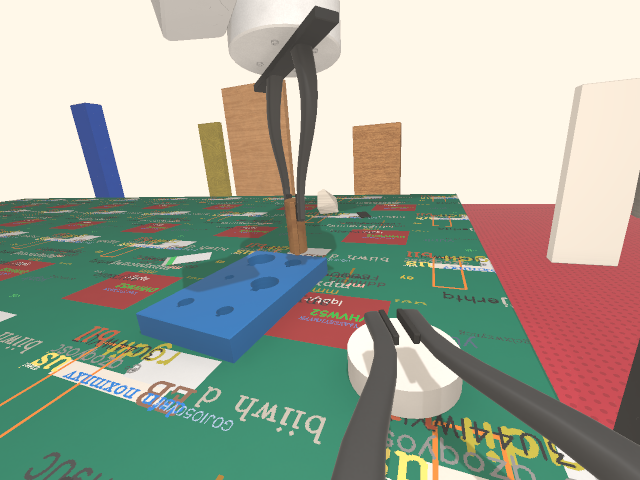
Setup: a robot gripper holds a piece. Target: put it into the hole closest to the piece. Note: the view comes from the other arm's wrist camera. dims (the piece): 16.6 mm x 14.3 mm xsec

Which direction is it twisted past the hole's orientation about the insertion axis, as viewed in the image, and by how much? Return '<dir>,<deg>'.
counterclockwise,23

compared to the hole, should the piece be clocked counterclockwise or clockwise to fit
clockwise

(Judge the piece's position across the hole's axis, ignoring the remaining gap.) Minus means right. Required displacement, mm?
5.3 mm

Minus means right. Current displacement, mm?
-5.3 mm

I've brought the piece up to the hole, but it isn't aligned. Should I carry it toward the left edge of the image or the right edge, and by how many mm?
The left edge, 5.3 mm
